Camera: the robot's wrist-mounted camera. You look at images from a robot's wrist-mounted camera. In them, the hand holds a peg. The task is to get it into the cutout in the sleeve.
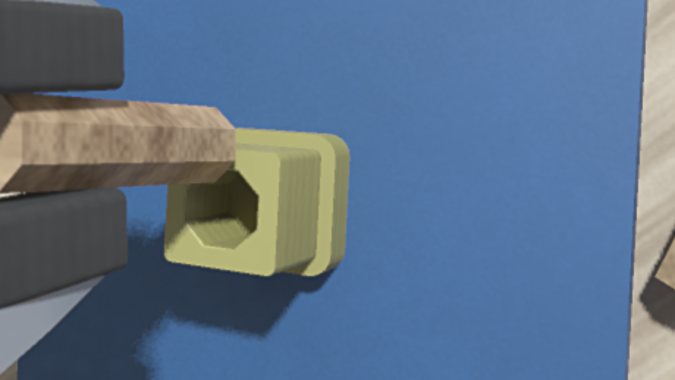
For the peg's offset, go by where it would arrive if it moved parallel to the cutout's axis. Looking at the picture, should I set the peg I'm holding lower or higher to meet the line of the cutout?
lower

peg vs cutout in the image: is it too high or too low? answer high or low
high

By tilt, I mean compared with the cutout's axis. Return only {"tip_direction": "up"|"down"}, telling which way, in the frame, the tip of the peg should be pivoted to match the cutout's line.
{"tip_direction": "up"}

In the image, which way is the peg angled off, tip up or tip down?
Tip down

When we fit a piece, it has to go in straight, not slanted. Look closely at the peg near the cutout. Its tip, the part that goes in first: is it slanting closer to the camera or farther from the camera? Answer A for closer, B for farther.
A

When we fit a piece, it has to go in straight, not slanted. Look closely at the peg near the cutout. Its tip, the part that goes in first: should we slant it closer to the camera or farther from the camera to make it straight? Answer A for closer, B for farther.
B
